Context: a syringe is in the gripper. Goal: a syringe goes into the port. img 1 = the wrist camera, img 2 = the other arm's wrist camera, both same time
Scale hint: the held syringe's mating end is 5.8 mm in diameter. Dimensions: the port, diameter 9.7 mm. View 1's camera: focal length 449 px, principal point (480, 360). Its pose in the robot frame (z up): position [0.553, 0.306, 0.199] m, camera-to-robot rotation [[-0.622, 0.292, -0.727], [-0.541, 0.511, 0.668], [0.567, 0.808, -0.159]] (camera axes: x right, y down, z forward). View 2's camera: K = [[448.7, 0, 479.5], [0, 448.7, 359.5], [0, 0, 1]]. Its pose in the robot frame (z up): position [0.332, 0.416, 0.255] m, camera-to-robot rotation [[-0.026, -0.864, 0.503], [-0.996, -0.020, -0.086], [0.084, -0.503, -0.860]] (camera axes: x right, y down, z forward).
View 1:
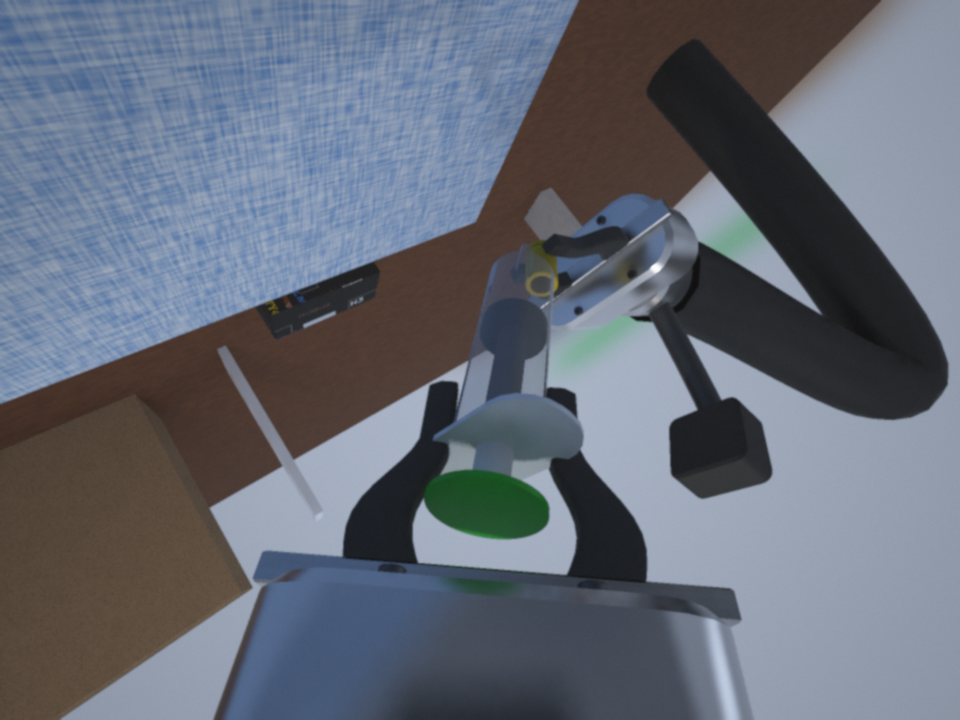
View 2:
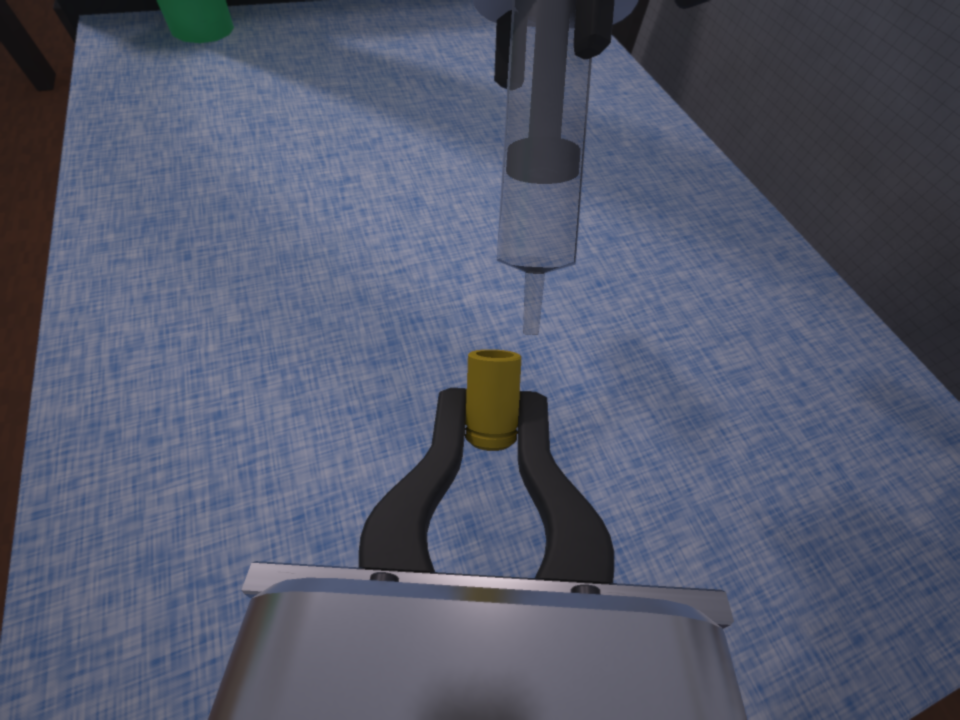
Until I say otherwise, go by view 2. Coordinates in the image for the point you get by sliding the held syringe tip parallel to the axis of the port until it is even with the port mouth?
(530, 343)
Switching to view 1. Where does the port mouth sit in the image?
(541, 285)
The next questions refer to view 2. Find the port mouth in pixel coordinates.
(494, 354)
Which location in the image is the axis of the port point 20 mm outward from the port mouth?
(498, 274)
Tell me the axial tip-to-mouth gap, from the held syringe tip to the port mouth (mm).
2.7
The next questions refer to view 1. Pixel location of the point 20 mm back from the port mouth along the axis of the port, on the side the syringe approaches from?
(542, 318)
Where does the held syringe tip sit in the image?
(526, 248)
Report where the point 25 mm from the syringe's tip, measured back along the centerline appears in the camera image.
(520, 286)
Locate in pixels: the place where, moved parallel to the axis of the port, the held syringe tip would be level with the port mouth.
(526, 244)
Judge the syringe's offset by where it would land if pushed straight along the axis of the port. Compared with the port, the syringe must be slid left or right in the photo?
Right
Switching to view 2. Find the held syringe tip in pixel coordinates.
(530, 334)
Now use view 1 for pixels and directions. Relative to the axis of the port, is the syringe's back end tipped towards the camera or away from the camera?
Towards
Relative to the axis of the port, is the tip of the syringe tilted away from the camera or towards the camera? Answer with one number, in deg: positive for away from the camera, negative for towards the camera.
5
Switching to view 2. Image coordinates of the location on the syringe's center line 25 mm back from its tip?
(536, 247)
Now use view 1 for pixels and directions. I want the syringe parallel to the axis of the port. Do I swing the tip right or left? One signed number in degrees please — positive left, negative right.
4
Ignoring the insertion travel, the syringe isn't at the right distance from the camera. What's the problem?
It's too close to the camera.
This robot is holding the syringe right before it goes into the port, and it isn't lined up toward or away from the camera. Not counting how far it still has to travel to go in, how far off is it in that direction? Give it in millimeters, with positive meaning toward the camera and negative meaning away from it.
+20.5 mm
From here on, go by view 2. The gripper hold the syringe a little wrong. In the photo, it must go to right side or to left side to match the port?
Left side
